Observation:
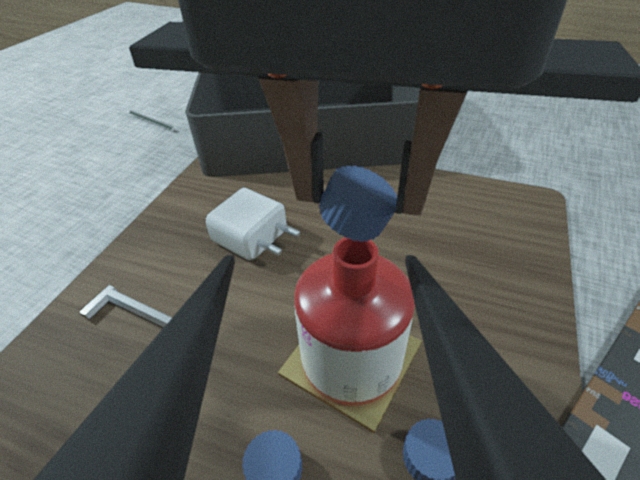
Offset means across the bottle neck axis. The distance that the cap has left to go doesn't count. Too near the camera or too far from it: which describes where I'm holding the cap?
Too near the camera.

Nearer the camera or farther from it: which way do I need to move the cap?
Farther from it.

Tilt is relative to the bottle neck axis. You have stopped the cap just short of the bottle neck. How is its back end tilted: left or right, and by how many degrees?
Right, 22°

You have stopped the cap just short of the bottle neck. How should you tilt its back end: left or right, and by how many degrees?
Left, 22°

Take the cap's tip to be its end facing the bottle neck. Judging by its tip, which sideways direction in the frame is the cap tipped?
Left

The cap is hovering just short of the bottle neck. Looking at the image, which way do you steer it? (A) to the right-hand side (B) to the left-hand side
A

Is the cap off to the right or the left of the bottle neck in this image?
The left
